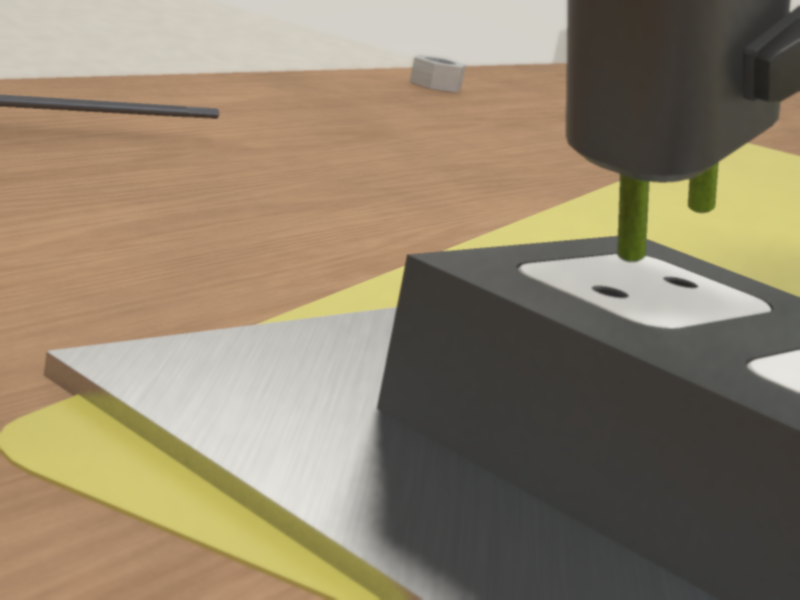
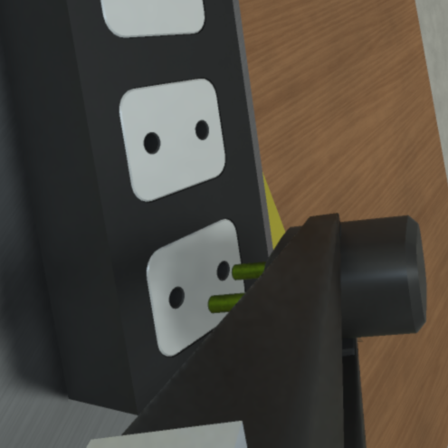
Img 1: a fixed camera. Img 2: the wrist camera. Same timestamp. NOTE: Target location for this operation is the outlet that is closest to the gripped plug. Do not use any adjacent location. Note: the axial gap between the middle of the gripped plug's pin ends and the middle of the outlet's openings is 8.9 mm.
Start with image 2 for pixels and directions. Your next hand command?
Tilt the gripped plug's tail end 10° toward the bottom of the picture and 18° to the near side, pivoting on its tip. Turn it 3° clockwise, as seen from its tail end. Shift the gripped plug 0.5 mm toward the top of the picture and 1.6 mm to the far side. Then slide it straight in.
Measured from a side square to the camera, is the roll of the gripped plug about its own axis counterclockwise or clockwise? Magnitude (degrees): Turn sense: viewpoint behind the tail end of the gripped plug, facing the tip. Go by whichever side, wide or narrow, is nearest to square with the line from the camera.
24° counterclockwise
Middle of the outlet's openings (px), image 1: (646,286)
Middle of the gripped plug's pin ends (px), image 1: (667,231)
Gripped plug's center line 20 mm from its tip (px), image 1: (674,112)
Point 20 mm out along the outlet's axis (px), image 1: (677,161)
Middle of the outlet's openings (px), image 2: (201,283)
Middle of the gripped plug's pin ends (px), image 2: (222,287)
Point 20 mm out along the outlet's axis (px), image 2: (260,289)
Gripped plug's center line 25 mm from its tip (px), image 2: (314,279)
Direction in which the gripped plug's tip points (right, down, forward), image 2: [-0.98, 0.12, 0.14]
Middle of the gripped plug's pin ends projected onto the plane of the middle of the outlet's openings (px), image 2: (197,285)
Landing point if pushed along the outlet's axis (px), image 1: (653,286)
